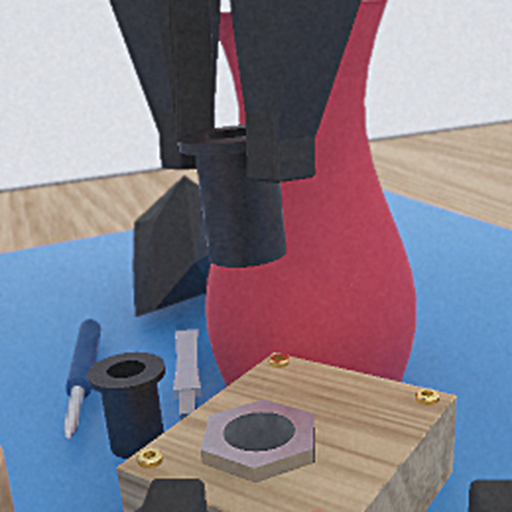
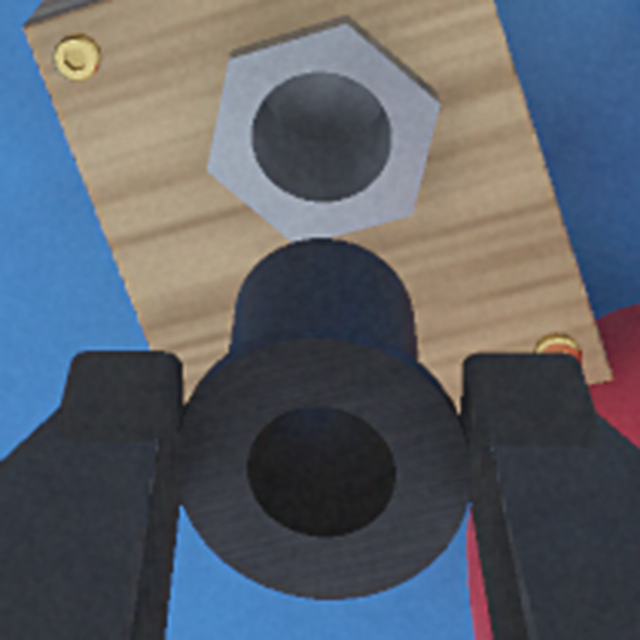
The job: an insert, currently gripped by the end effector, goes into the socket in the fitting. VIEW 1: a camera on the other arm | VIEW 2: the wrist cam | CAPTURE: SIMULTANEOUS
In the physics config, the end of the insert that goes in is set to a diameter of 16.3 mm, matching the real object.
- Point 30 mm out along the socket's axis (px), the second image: [312, 247]
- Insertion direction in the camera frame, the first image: [0.08, 0.92, 0.39]
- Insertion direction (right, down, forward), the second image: [0.16, -0.29, 0.95]
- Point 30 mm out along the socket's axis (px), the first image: [249, 310]
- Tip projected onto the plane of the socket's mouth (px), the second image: [333, 151]
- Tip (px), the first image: [247, 254]
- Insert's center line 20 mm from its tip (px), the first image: [236, 158]
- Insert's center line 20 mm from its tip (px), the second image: [321, 437]

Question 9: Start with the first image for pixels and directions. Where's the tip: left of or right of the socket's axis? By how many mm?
Right, 0.5 mm

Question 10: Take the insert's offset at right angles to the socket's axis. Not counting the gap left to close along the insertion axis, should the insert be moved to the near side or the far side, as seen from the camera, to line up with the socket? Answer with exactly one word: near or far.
near

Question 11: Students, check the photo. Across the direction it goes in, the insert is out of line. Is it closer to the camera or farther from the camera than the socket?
Farther
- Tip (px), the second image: [323, 320]

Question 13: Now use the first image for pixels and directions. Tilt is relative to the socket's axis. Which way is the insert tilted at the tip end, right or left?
Right
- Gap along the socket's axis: 41.7 mm
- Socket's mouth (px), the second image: [321, 138]
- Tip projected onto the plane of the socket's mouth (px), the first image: [260, 425]
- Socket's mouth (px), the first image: [258, 430]

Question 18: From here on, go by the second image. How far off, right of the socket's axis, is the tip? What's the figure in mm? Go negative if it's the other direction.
+1.5

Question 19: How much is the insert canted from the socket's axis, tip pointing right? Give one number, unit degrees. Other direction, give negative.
-1
